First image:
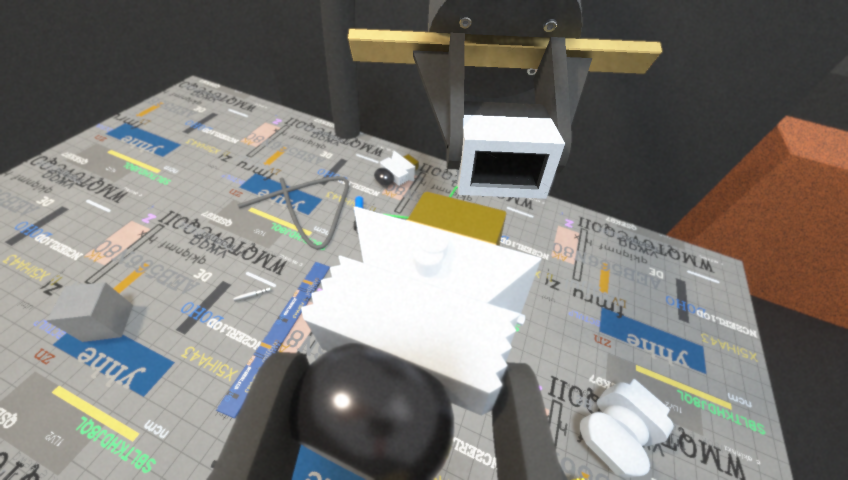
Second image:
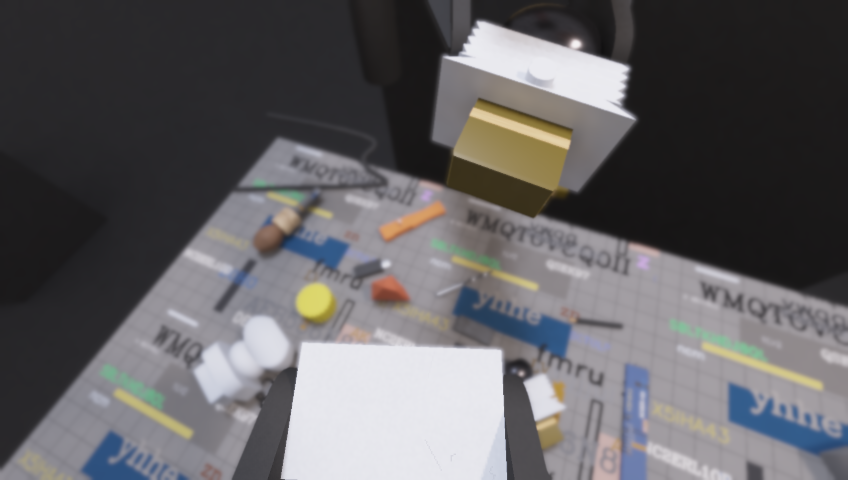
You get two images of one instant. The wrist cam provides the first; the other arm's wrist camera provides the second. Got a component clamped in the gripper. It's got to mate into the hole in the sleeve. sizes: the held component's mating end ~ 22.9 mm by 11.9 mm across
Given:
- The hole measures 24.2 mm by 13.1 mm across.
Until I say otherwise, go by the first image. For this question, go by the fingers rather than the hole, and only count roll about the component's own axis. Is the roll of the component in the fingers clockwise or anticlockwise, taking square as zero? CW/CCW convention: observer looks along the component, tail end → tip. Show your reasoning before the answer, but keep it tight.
Across its tip, its midline runs from (427, 206) to (502, 225)
Square in the fingers, that would run from (427, 204) to (501, 227)
So it's rolled about 3° anticlockwise
=> anticlockwise

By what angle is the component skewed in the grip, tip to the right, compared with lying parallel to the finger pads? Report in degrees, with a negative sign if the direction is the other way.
20

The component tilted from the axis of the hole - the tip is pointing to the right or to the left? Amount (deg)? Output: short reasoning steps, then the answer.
Tip at (463, 215)
50 mm back along its center line: (383, 388)
If it were straight, that would be at (478, 399)
The difference has a component of 95.7 px to the left
At about 5.3 px/mm, that's 95.7 / 5.3 = 18.1 mm
Its tail end leans asin(18.1 / 50) = 21° that way, so its tip points to the right
=> 21° right

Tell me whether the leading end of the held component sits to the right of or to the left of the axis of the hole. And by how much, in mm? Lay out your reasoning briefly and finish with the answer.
Tip at (463, 215), hole at (508, 170)
Gap along the axis ≈ 34.7 mm
Pushed straight in, it lands at (458, 153)
Its miss has a component of 45.6 px to the left
Scale that way ≈ 2.85 px/mm
Offset = 45.6 / 2.85 = 16.0 mm
=> 16.0 mm left

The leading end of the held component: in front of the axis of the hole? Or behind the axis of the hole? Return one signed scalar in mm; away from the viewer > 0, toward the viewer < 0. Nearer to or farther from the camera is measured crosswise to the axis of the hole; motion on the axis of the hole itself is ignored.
-11.5

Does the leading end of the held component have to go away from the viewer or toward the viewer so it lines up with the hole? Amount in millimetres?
11.5 mm away

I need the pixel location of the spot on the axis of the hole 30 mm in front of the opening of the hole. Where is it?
(522, 224)

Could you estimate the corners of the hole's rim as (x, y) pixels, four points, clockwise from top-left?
(477, 153), (546, 156), (536, 187), (472, 184)

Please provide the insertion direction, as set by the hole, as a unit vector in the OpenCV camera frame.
[0.03, -0.69, 0.73]

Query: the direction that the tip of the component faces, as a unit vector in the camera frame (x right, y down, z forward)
[0.38, -0.70, 0.60]

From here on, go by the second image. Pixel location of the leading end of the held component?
(495, 188)

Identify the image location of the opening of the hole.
(404, 350)

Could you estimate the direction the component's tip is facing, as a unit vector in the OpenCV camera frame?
[-0.38, 0.82, -0.44]

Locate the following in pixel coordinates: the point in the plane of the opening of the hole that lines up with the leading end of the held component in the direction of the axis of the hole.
(503, 352)

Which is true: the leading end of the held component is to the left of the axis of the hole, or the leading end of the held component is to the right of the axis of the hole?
right
